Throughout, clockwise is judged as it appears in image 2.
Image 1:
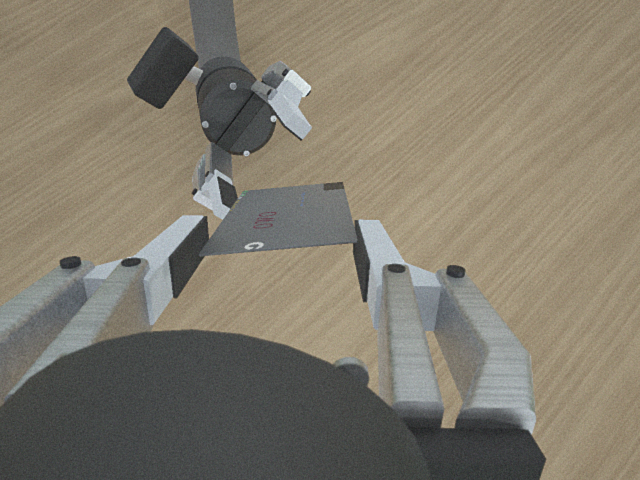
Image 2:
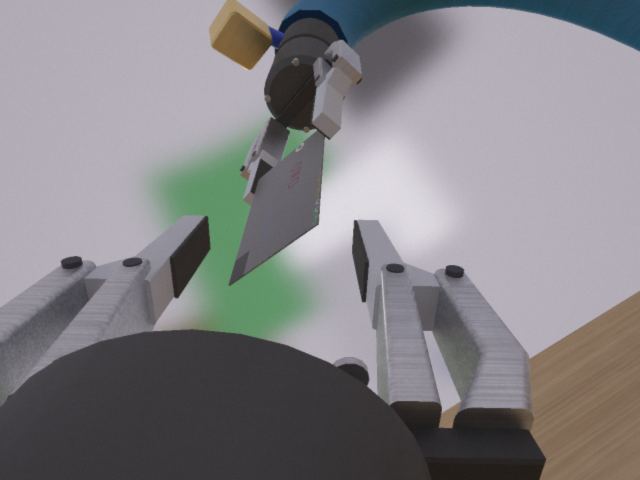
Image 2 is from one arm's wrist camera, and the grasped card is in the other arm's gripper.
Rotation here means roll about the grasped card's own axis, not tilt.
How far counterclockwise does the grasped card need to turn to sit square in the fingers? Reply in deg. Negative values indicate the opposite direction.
7
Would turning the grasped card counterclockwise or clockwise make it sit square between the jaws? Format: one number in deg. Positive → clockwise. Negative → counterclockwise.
-7
